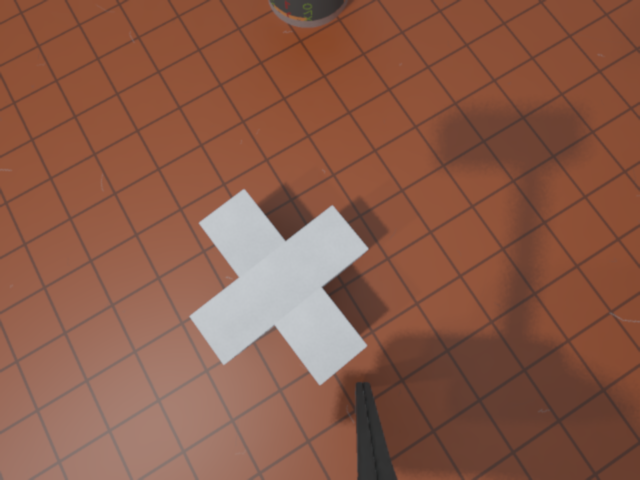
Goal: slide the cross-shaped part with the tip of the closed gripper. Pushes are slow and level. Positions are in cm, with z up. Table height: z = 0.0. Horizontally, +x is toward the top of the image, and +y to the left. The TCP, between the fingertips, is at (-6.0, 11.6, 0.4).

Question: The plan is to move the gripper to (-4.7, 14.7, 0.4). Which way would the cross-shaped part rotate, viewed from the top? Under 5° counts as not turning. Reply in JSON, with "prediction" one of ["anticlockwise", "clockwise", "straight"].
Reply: {"prediction": "clockwise"}

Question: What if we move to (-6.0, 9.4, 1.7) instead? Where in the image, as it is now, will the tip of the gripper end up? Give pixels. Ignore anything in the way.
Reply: (412, 394)

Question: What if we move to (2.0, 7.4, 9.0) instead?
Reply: (540, 174)
